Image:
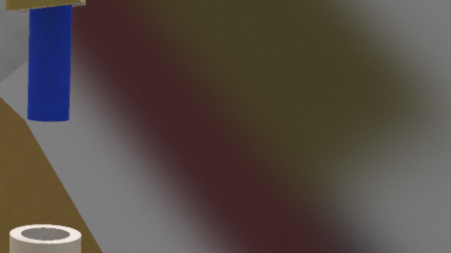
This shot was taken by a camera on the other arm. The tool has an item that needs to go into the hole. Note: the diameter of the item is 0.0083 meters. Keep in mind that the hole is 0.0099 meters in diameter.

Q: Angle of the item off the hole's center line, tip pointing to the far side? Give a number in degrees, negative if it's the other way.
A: 0

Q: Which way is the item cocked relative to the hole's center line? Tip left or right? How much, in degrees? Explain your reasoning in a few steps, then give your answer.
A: Tip at (48, 119)
20 mm back along its center line: (50, 16)
If it were straight, that would be at (50, 16)
The difference has a component of 0.0 px left
At about 5.17 px/mm, that's 0.0 / 5.17 = 0.0 mm
Its tail end leans asin(0.0 / 20) = 0° that way
Final answer: 0 deg

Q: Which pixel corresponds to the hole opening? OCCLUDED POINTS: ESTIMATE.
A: (45, 233)

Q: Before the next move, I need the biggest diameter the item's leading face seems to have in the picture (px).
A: 42

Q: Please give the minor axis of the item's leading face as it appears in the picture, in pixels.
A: 5

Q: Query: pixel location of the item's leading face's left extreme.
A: (27, 118)

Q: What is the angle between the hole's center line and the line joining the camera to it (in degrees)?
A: 75

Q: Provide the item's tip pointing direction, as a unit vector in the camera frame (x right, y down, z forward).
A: [-0.02, 0.99, 0.12]

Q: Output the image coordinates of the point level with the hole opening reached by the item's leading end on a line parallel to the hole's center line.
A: (45, 233)

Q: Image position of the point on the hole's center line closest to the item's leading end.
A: (48, 119)
